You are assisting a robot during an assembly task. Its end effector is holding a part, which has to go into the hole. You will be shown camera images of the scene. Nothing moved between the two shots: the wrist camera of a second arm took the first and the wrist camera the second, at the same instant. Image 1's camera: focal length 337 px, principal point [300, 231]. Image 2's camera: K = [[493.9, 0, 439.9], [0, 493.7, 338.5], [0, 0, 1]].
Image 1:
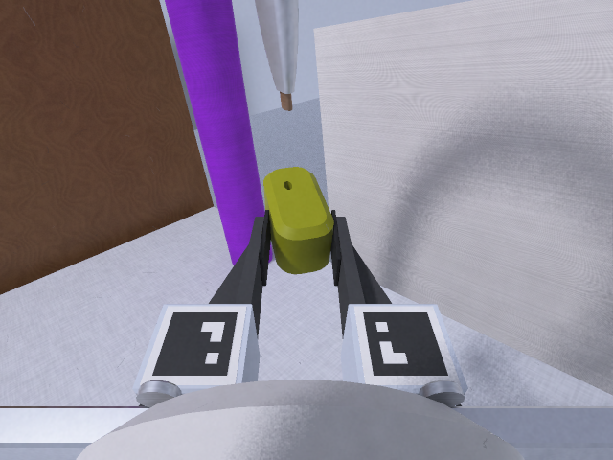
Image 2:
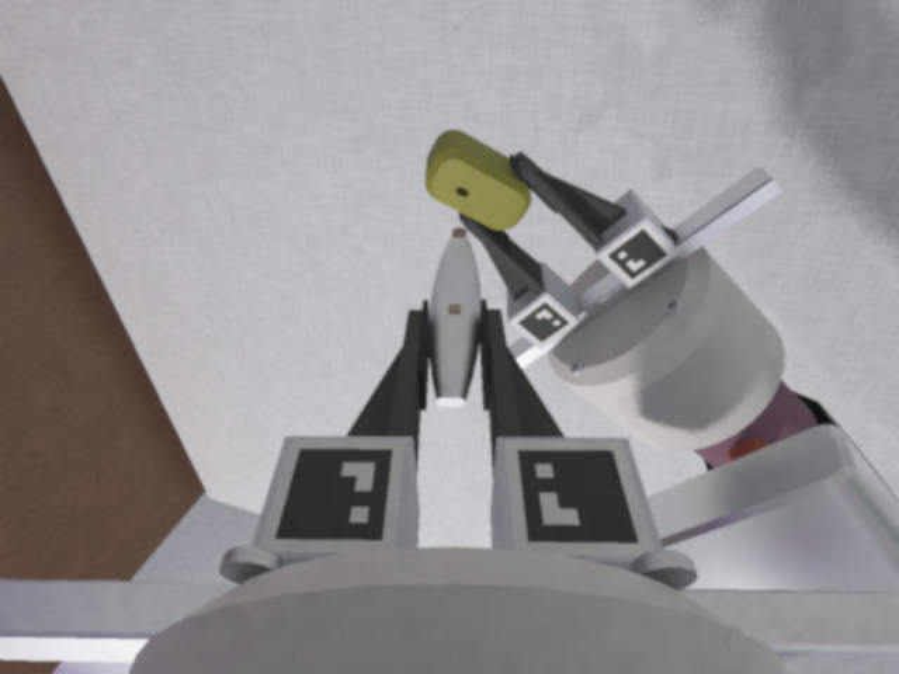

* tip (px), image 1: [287, 108]
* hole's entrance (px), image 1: [288, 185]
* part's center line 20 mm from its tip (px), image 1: [277, 12]
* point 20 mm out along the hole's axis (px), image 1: [287, 119]
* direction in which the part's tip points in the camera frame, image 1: [0.07, 0.68, 0.73]
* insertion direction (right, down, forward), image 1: [-0.02, 0.70, 0.71]
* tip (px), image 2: [459, 230]
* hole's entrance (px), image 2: [462, 192]
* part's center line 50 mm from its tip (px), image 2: [451, 399]
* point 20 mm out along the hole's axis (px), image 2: [463, 228]
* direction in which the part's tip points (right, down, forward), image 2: [0.05, -0.73, 0.68]
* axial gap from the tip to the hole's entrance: 2.2 cm
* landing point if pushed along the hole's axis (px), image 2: [458, 189]
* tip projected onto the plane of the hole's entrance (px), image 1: [288, 182]
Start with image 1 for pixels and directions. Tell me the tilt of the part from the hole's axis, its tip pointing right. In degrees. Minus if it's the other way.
5
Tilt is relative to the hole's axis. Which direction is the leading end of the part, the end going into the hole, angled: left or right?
right
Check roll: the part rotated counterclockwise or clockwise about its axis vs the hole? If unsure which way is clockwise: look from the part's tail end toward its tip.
counterclockwise
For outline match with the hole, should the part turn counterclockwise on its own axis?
no
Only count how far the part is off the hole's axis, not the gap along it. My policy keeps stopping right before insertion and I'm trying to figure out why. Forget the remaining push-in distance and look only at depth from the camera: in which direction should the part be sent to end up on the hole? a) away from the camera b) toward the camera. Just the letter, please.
b
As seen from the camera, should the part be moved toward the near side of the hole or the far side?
near
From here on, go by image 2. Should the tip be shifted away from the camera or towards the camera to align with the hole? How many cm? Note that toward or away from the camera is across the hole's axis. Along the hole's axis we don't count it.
away, 0.1 cm
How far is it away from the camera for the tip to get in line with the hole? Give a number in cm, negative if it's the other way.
0.1
